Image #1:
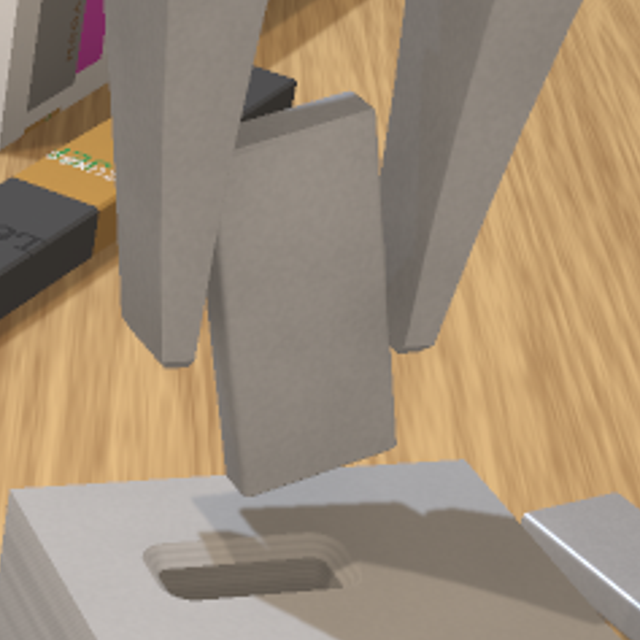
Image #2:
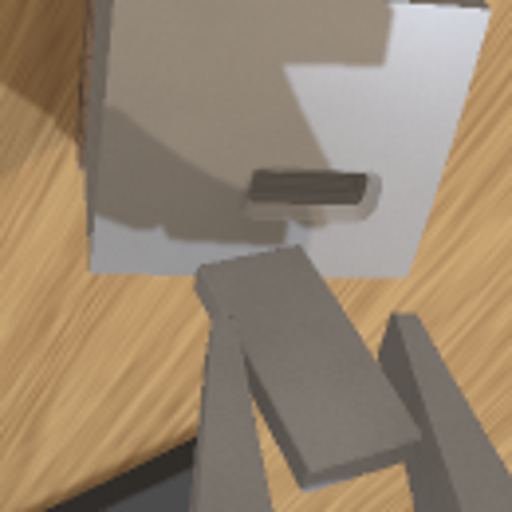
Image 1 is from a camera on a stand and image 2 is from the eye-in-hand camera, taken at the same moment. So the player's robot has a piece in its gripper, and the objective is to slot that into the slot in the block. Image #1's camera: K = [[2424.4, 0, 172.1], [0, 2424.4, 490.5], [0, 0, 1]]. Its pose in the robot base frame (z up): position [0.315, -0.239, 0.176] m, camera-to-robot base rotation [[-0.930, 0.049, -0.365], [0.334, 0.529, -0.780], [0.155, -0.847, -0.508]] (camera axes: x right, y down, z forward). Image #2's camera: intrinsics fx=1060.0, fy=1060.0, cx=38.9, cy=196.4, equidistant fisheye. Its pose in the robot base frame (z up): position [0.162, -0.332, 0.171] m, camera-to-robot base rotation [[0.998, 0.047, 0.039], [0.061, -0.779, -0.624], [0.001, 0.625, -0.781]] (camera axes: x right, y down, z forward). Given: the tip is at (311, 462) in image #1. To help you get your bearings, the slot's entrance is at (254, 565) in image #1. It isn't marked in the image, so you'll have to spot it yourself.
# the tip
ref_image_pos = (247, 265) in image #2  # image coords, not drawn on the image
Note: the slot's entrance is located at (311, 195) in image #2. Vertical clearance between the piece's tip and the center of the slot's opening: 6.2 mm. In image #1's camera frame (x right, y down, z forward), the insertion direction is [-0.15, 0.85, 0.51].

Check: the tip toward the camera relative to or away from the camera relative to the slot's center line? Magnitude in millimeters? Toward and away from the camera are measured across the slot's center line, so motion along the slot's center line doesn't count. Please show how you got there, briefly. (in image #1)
Image #1: tip at (311, 462), slot at (254, 565)
Image #2: tip at (247, 265), slot at (311, 195)
Let g be the gap along the axis, d the offset away from image #1's camera, and s the offset to the right in image #1
s ≈ 3.8 mm
In image #1 it looks 12.4 mm out along the axis: 0.85 g + 0.53 d = 12.4
In image #2 it looks -13.3 mm across the axis (right is positive): -0.81 d - 0.58 s = -13.3
Solving: g = 6.0 mm, d = 13.7 mm
=> away, 13.7 mm
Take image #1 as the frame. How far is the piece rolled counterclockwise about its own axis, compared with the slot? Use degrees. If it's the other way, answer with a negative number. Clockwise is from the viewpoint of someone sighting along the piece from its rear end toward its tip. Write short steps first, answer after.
Across its tip, its midline runs from (237, 487) to (384, 437)
Matched to the slot, that would run from (236, 485) to (385, 439)
So it's rolled about 2° counterclockwise
=> +2
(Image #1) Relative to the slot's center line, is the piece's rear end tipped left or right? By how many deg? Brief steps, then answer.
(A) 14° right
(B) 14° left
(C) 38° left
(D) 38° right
Tip at (311, 462)
30 mm back along its center line: (290, 224)
If it were straight, that would be at (365, 215)
The difference has a component of 70.4 px left
At about 9.68 px/mm, that's 70.4 / 9.68 = 7.3 mm
Its rear end leans asin(7.3 / 30) = 14° that way, so its tip points right
=> B
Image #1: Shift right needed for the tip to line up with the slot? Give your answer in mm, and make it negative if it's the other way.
-3.8
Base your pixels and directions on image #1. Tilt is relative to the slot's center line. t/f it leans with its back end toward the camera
true
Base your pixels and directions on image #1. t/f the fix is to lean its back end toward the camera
false
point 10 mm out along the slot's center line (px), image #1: (270, 485)
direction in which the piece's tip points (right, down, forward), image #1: [0.10, 0.81, 0.58]
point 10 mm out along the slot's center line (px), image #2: (323, 235)
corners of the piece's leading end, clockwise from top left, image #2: (198, 265), (298, 244), (293, 266), (194, 287)
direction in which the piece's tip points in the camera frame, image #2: [-0.27, -0.62, 0.73]
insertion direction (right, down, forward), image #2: [0.00, -0.62, 0.78]
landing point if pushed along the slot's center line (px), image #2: (241, 240)
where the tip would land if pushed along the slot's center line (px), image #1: (301, 509)
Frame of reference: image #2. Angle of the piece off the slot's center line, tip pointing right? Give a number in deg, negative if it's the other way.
-14
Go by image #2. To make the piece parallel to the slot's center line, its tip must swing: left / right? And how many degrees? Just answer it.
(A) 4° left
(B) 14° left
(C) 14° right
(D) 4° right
C
